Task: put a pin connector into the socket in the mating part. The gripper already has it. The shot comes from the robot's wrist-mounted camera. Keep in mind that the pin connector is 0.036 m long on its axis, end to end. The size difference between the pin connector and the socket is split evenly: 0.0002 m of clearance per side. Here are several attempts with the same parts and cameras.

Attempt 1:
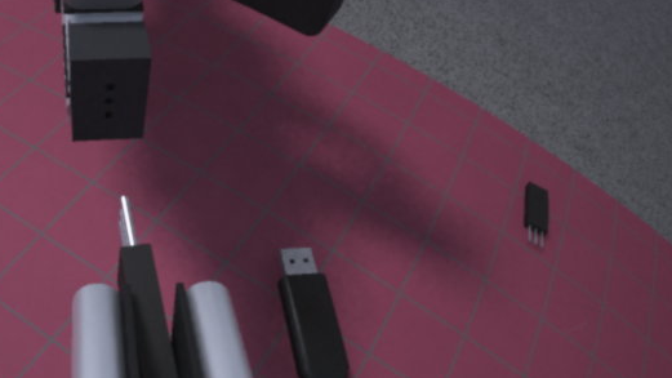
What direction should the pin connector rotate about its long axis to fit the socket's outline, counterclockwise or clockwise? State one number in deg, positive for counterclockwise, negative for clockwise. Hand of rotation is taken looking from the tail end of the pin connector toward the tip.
0
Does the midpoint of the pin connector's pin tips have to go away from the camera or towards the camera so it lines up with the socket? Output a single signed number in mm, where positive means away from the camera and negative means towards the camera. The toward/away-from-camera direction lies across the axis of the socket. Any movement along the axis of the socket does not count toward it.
-1.8
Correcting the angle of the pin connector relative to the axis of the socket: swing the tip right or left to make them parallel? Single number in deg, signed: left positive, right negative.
-3
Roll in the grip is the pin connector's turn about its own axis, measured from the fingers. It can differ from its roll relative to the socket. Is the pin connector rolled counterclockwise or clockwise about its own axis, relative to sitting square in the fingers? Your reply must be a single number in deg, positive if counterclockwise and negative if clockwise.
0
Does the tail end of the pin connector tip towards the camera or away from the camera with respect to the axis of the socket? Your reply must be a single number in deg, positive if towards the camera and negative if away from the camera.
-4
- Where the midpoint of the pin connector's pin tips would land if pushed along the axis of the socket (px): (111, 109)

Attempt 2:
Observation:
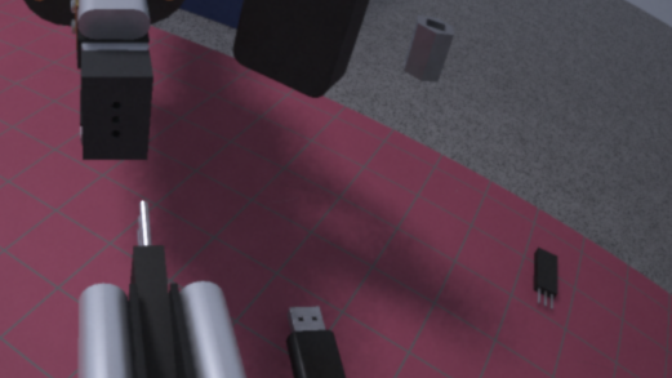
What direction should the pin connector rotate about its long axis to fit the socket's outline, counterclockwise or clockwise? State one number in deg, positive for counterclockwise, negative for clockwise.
0
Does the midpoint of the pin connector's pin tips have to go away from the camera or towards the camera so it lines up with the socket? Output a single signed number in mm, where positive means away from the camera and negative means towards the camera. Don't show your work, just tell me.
+1.6
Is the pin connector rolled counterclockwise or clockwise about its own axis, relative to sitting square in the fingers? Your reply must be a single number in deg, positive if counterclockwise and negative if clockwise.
0
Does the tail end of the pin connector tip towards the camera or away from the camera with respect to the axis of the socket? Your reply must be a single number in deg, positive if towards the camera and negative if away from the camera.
-7
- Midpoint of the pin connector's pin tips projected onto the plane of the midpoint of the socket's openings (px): (132, 112)

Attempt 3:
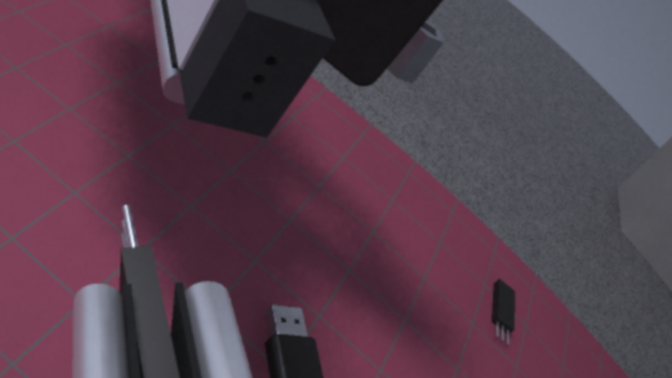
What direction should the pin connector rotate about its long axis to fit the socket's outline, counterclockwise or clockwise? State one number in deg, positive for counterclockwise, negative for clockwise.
-16
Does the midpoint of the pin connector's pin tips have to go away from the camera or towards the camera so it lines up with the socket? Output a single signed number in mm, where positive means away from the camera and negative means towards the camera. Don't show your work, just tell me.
-20.9
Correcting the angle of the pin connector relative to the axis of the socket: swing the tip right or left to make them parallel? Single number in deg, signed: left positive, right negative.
-6
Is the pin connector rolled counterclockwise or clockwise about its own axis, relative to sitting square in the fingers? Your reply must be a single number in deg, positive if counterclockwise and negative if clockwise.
0
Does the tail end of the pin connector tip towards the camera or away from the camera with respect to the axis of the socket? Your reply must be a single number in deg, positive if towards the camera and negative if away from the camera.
+1
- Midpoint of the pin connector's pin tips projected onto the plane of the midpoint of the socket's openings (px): (123, 193)

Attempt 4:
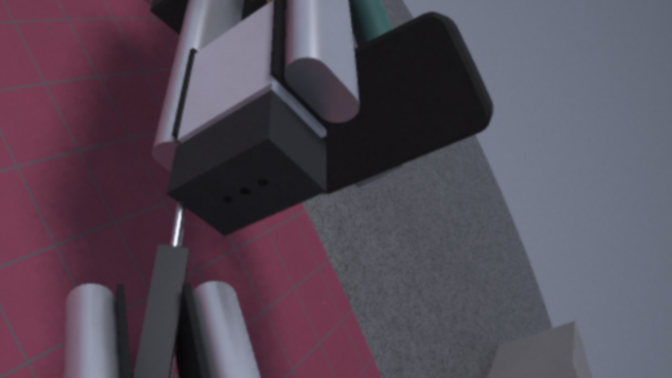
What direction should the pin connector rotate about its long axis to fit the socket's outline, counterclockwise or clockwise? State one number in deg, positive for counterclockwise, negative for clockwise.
-42
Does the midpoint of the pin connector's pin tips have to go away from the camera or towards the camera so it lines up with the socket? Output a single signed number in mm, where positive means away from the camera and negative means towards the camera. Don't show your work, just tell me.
-8.1
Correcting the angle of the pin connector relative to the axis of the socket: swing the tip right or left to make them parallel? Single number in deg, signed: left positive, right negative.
-1
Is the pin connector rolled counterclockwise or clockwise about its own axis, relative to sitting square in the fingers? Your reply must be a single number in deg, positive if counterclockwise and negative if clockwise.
+4
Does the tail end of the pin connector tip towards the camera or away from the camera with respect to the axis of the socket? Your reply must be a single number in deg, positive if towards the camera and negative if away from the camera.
-1
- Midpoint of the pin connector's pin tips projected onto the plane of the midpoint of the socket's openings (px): (180, 214)

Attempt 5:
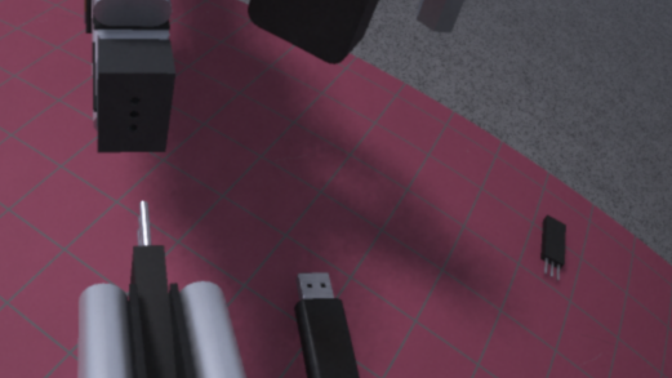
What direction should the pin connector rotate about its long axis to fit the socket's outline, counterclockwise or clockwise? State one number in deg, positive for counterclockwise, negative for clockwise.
0
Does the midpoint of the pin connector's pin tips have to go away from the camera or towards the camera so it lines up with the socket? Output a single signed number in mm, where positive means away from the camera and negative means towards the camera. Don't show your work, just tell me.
0.0
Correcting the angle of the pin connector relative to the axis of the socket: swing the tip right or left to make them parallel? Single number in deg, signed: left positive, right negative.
0
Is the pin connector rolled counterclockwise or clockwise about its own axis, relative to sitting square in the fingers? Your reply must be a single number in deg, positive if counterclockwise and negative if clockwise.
0
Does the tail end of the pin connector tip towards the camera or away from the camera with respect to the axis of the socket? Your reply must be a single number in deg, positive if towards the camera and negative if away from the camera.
0
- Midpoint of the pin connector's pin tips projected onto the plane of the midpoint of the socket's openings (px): (134, 115)
